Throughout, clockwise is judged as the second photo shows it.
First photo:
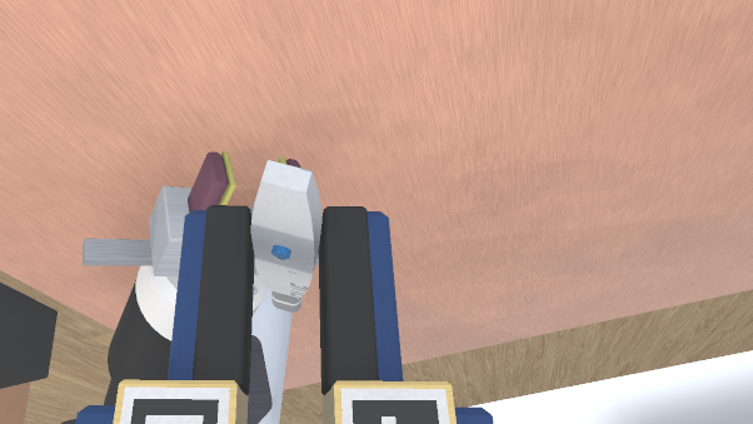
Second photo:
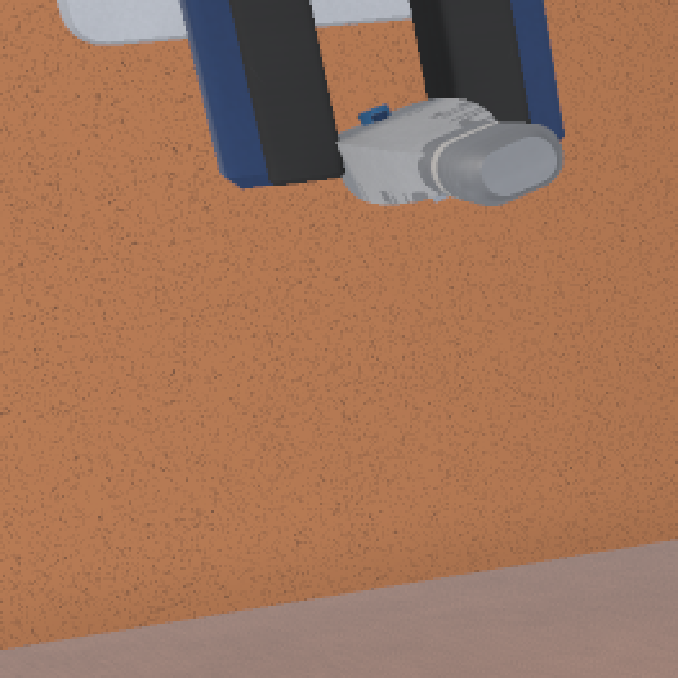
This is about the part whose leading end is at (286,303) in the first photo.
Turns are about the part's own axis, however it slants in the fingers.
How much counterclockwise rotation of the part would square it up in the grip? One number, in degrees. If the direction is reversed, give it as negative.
-15
